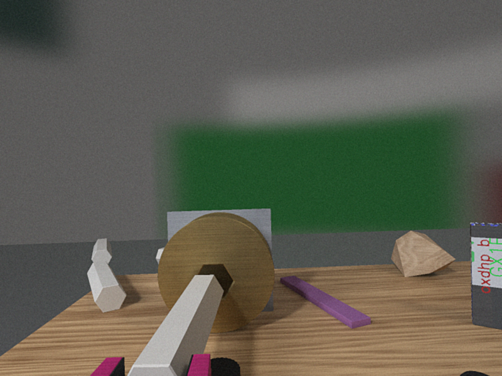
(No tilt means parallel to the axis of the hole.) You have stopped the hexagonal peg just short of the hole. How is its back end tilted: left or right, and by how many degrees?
Left, 2°
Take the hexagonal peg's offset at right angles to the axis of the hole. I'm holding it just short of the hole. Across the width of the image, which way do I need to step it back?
To the right.
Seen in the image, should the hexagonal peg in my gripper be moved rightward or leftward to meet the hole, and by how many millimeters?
Rightward, 4.4 mm
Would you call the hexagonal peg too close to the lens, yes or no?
No
